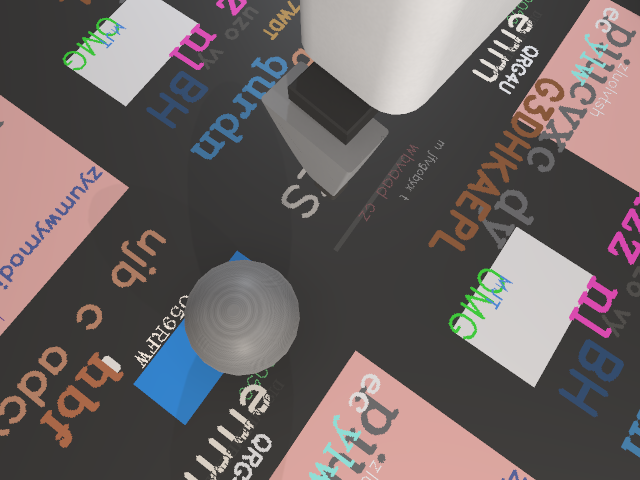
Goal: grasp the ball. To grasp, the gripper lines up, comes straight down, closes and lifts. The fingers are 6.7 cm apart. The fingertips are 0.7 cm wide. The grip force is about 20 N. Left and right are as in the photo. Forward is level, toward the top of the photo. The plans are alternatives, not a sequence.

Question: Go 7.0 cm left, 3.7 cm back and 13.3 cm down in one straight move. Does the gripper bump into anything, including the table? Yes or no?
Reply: Yes

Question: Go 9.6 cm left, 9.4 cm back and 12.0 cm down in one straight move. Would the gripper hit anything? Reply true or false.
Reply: true
